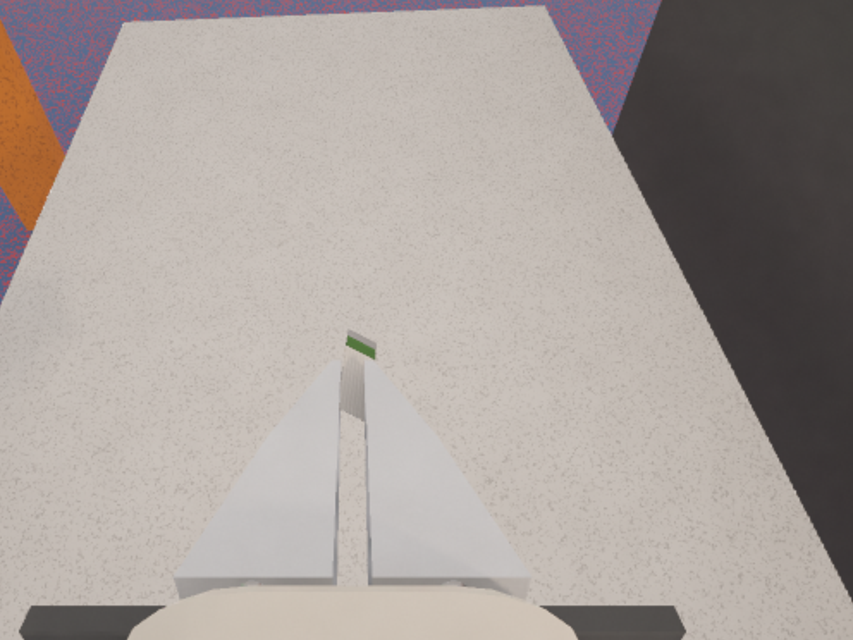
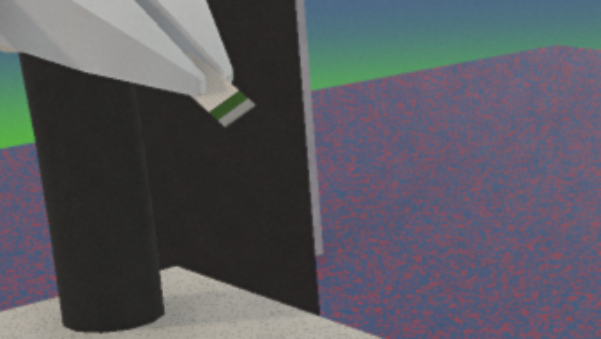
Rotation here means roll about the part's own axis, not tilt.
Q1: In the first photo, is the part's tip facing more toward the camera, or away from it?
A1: Away

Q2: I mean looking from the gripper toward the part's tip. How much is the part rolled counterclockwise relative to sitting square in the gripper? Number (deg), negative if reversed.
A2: -29.9

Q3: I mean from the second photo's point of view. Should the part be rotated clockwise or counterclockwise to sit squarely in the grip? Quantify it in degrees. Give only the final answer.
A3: Clockwise, 29.9 deg
